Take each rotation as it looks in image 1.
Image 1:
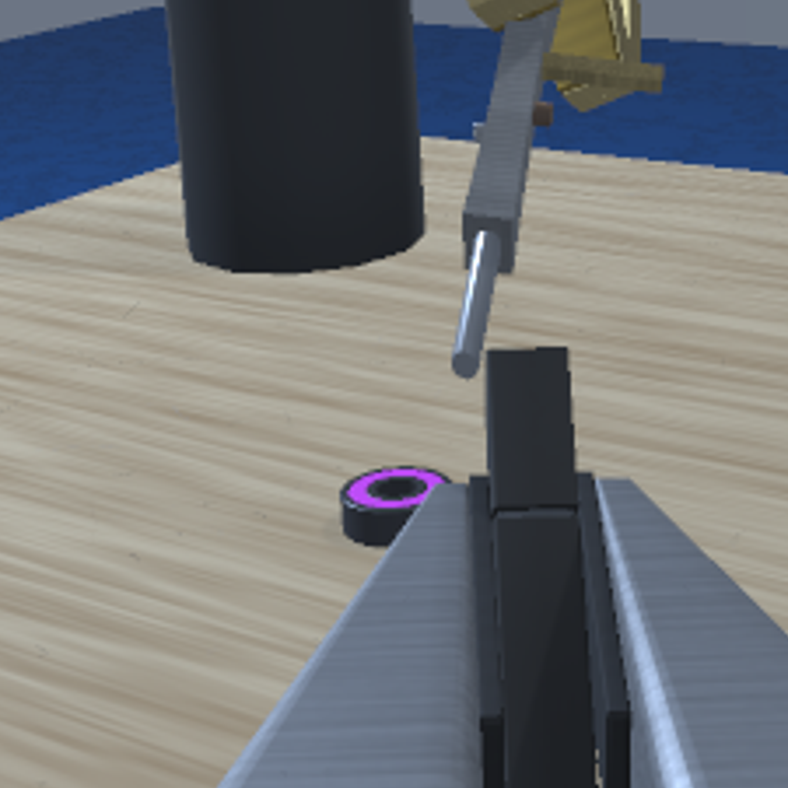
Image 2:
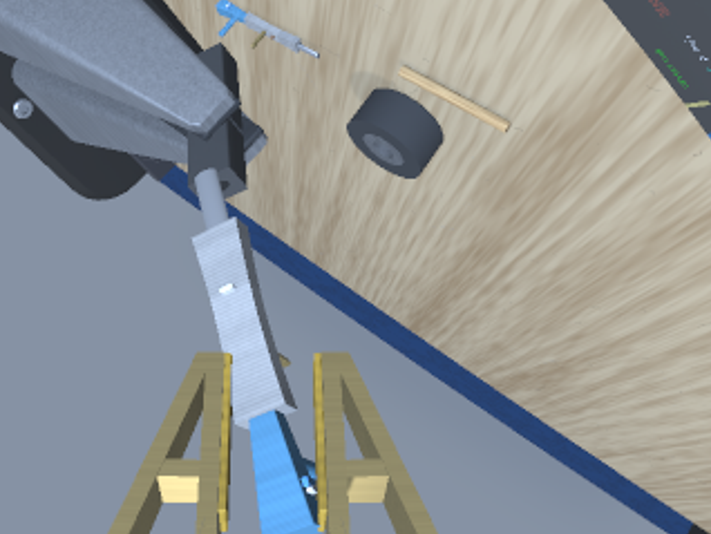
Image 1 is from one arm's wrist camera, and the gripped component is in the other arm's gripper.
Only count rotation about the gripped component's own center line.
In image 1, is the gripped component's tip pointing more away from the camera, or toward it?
Toward

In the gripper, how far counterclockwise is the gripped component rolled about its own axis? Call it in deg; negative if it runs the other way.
-27

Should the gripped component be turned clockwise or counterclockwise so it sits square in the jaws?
Counterclockwise
